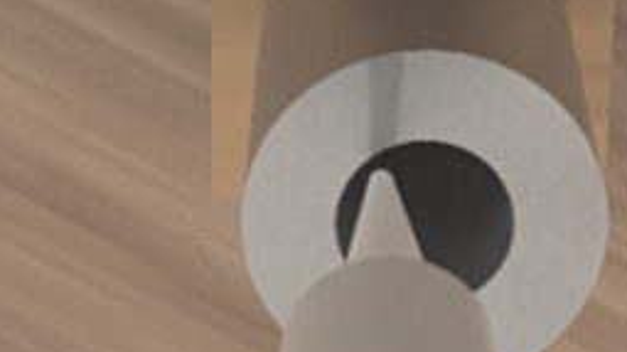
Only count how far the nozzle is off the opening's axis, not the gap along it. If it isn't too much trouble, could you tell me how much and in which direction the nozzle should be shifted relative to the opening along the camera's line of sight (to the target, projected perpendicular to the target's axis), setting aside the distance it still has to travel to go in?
3.6 mm away from the camera
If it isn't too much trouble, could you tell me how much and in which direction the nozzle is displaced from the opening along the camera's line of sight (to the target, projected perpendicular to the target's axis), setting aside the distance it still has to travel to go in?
3.6 mm toward the camera
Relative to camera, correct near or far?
Far
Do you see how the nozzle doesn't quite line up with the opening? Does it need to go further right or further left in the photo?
It needs to go further right.
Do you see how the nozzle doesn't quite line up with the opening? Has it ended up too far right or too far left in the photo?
It's ended up too far left.
